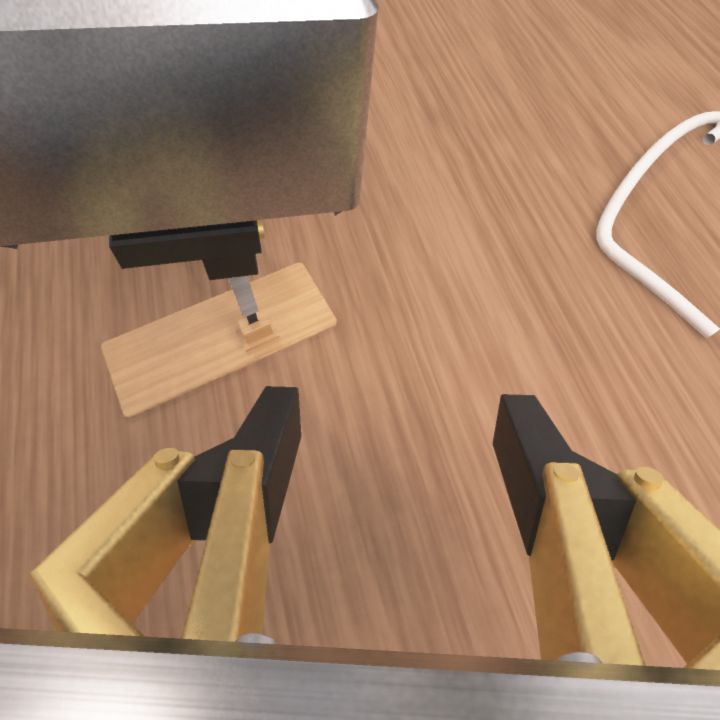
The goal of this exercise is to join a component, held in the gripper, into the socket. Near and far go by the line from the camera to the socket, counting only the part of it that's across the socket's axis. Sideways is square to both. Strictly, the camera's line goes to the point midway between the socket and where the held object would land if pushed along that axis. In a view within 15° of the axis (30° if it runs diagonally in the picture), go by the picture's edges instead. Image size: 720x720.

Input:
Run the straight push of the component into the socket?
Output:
Yes. It's lined up and straight, so slide it straight in.
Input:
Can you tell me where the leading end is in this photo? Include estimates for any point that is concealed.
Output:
(253, 321)
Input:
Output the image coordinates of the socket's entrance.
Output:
(253, 322)
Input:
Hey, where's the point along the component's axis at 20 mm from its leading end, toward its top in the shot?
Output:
(244, 295)
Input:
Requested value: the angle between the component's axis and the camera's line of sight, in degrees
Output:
33°
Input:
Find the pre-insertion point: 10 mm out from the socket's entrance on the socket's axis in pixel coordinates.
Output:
(248, 309)
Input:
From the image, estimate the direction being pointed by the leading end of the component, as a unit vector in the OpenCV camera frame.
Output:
[-0.02, 0.44, 0.90]
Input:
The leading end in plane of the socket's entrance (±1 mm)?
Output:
yes
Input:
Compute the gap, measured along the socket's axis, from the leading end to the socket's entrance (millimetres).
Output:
0 mm
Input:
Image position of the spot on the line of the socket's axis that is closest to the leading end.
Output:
(253, 321)
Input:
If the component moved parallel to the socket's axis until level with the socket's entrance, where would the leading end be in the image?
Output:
(253, 321)
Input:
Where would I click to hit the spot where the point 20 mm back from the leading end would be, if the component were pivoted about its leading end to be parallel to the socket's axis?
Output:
(243, 295)
